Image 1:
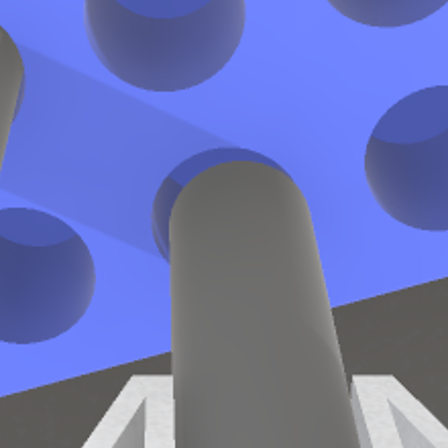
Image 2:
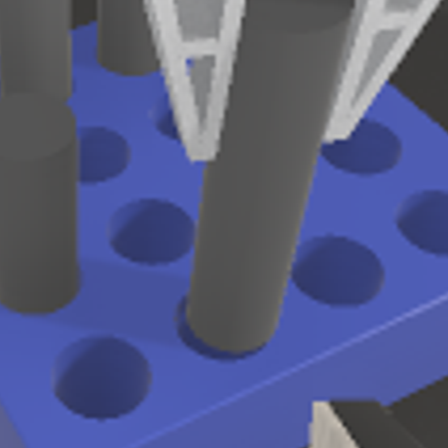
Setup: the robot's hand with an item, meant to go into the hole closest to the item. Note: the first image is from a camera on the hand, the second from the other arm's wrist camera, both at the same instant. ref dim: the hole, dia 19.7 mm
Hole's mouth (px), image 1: [227, 219]
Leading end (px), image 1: [240, 227]
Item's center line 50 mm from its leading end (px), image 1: [263, 425]
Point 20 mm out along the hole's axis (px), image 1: [234, 286]
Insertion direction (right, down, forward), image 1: [0.00, -0.45, 0.89]
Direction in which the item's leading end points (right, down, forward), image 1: [0.00, -0.45, 0.89]
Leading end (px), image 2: [231, 315]
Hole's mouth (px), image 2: [223, 321]
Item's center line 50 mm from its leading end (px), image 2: [266, 125]
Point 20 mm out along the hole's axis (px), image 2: [234, 255]
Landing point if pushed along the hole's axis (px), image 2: [230, 321]
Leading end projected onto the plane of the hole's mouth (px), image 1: [239, 221]
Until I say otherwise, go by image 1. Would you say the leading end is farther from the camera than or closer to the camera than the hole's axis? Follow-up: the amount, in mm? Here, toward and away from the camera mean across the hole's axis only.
Farther, 0.5 mm
